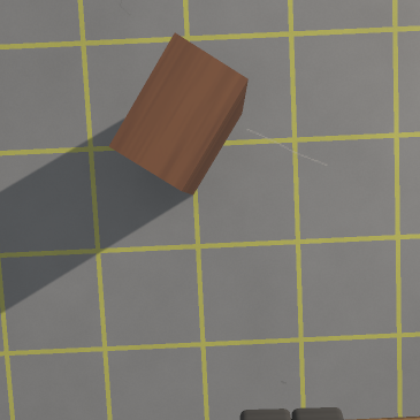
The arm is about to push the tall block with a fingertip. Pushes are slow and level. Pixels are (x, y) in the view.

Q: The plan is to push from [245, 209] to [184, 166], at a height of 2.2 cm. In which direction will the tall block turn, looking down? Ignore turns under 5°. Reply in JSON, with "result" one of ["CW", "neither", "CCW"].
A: {"result": "CW"}
